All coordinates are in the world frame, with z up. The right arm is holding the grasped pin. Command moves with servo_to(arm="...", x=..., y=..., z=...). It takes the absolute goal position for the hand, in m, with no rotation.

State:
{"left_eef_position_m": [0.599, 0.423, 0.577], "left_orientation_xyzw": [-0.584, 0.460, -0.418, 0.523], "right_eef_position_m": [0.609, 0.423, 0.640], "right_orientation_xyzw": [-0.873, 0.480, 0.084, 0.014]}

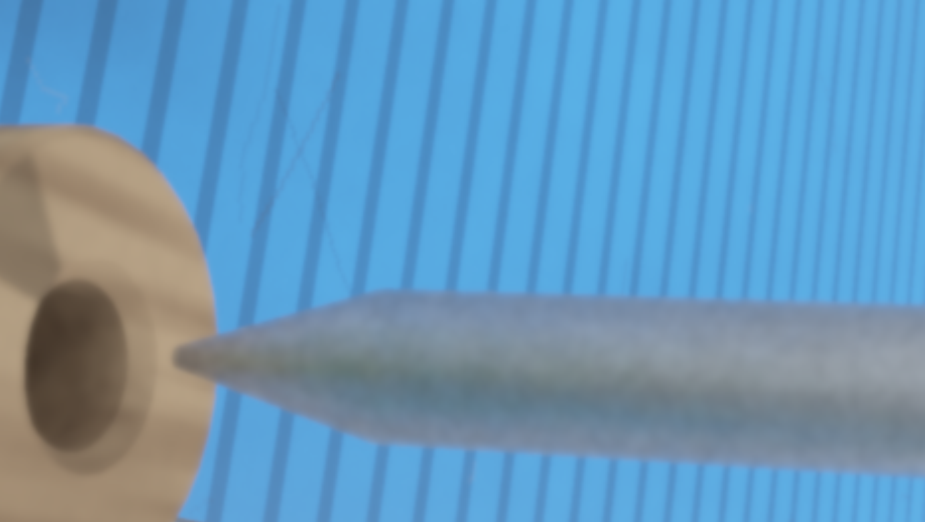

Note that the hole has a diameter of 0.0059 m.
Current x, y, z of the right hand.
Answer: [0.609, 0.423, 0.640]
